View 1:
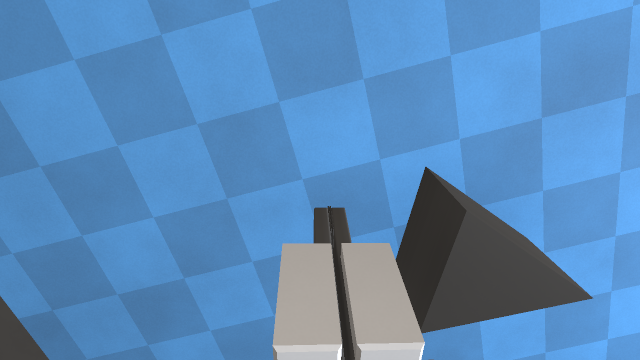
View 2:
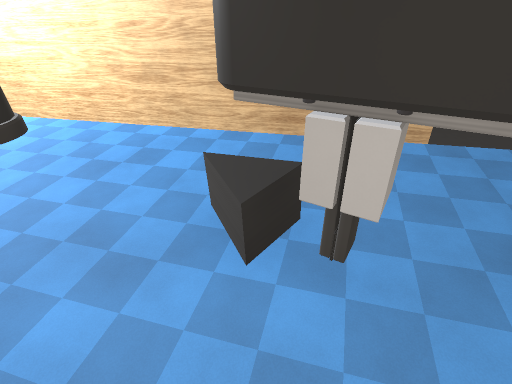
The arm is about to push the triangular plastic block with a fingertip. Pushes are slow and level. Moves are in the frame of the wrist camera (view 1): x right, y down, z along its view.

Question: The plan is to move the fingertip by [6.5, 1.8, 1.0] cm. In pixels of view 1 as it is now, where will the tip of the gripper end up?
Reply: [467, 262]

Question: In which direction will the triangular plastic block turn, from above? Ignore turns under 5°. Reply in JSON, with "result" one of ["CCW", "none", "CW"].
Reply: {"result": "CCW"}
